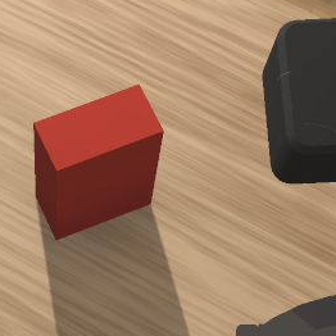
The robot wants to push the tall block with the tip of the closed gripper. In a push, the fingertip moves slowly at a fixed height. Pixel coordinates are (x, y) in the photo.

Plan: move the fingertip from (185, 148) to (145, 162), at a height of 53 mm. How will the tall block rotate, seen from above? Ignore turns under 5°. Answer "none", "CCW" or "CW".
CW
